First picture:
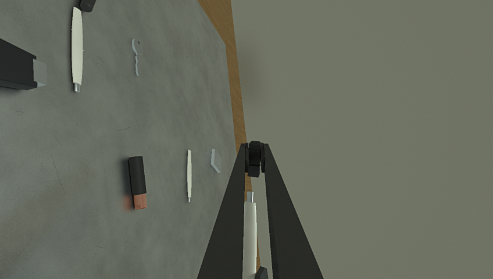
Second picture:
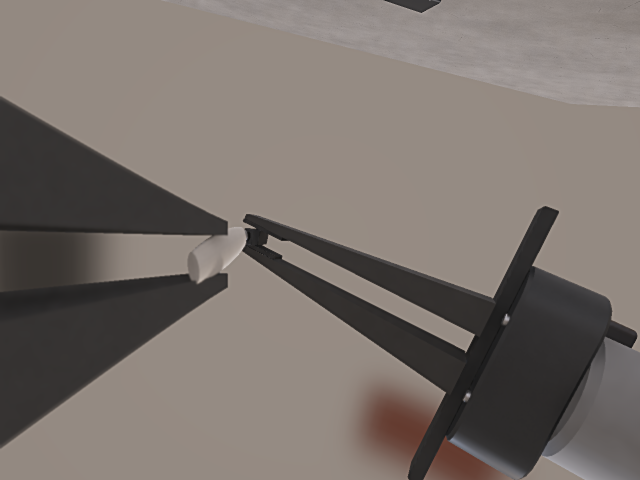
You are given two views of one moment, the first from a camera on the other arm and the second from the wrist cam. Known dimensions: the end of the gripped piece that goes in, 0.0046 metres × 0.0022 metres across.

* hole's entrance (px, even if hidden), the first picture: (253, 175)
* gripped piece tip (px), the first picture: (250, 191)
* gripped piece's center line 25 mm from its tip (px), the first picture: (249, 228)
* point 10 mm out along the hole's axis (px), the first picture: (252, 189)
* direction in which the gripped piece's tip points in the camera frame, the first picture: [0.03, -1.00, -0.05]
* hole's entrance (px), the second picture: (247, 236)
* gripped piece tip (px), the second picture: (245, 234)
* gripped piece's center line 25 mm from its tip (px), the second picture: (234, 241)
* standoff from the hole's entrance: 10.8 mm
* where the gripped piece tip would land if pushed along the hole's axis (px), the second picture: (253, 235)
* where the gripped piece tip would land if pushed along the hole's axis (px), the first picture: (250, 177)

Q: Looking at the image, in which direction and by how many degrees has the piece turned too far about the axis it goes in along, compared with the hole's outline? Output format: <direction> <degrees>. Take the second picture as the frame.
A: counterclockwise 18.2

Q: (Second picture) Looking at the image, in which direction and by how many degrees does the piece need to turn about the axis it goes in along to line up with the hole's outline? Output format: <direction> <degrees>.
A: clockwise 18.2

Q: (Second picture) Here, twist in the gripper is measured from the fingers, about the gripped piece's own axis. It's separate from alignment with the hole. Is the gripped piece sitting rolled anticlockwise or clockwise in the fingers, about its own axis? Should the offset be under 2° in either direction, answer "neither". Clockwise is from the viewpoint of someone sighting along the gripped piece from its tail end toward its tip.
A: anticlockwise

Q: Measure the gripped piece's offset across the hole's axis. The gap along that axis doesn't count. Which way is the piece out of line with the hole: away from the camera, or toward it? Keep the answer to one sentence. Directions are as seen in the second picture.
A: It is out of line toward the camera.

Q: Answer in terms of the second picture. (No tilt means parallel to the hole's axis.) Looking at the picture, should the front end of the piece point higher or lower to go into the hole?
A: lower

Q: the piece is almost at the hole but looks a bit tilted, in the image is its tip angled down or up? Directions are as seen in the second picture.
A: its tip is angled up.

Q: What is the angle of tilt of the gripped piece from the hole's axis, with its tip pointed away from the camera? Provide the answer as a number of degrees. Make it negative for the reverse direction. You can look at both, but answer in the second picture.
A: +12.1

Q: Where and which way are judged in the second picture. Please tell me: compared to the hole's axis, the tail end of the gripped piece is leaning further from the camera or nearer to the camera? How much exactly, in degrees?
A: 12.1° nearer

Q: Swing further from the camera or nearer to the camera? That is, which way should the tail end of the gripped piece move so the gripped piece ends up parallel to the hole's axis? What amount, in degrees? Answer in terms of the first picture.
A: 13.5° further

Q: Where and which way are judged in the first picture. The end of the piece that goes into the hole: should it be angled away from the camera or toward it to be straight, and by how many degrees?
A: Toward the camera, 13.5°

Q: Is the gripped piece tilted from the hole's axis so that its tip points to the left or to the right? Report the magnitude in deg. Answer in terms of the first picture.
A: 1.3° left

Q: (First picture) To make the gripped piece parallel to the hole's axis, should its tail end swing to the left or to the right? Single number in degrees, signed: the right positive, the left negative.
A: -1.3
